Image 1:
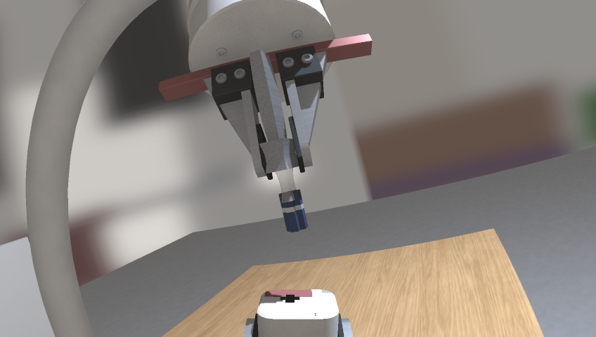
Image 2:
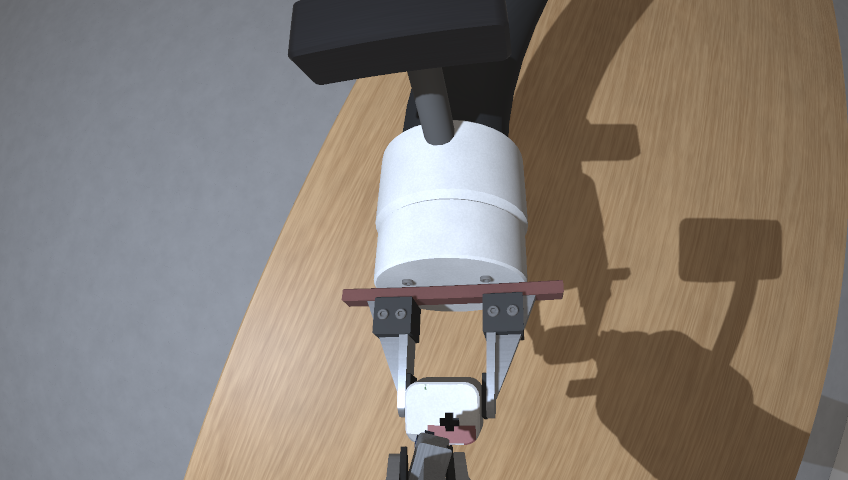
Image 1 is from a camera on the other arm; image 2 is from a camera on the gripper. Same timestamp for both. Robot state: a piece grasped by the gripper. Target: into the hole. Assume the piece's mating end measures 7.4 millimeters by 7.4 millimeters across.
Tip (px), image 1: (297, 229)
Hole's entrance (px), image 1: (290, 298)
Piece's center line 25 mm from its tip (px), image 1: (283, 163)
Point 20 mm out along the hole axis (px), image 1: (289, 250)
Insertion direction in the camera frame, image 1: [0.00, 1.00, 0.03]
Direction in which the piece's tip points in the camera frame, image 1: [0.22, 0.98, 0.01]
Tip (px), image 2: (426, 440)
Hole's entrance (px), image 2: (449, 422)
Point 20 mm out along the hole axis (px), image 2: (440, 434)
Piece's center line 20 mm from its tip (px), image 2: (427, 459)
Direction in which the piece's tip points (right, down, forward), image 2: [0.00, 0.15, 0.99]
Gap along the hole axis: 28 mm
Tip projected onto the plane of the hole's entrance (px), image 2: (441, 422)
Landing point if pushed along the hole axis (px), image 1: (297, 298)
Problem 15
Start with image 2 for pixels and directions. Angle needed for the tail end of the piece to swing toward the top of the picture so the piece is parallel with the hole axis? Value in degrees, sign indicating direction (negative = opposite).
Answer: 1
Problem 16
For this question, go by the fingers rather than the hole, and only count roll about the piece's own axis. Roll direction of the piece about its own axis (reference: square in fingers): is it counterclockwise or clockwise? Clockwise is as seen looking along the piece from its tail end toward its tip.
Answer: Clockwise
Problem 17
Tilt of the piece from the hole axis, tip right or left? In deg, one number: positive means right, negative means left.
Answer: -12
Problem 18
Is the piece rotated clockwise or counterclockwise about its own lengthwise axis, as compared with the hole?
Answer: Clockwise
